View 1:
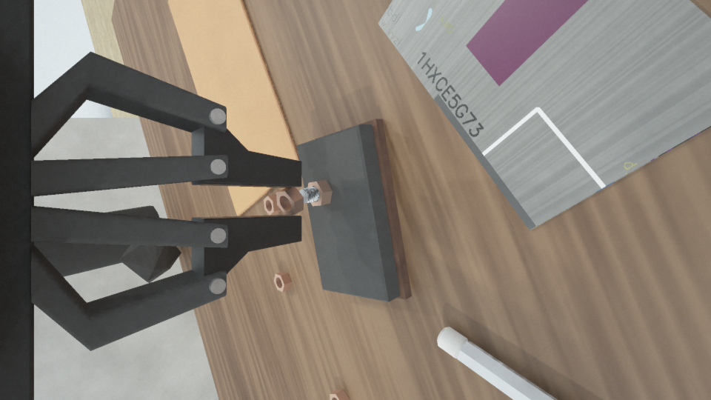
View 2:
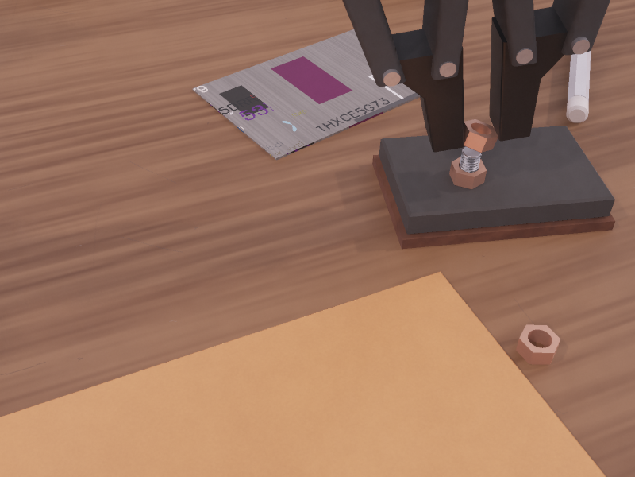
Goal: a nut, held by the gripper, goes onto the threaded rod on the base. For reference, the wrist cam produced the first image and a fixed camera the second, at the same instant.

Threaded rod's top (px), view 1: [303, 196]
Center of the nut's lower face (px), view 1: [295, 198]
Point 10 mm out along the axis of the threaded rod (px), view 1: [280, 200]
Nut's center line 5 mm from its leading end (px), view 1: [285, 203]
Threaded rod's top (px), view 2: [471, 151]
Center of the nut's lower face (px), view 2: [474, 143]
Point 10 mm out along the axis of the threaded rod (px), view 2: [477, 123]
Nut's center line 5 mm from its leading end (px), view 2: [481, 129]
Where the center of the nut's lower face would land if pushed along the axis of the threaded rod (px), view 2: [473, 152]
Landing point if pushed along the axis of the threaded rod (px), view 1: [302, 196]
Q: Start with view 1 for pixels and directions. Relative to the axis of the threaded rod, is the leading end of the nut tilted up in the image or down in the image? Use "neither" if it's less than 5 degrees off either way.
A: Up
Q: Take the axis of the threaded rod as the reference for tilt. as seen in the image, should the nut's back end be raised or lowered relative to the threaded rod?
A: it should be raised.
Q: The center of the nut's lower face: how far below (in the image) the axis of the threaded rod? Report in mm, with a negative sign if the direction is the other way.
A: +0.2
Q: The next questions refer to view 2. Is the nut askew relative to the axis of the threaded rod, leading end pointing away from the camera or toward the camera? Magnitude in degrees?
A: Toward, 9 degrees
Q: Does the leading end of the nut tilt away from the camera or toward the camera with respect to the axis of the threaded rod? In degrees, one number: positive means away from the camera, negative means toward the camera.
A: -9
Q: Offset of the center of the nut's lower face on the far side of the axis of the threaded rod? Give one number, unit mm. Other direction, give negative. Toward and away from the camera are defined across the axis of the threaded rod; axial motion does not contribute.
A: -0.4
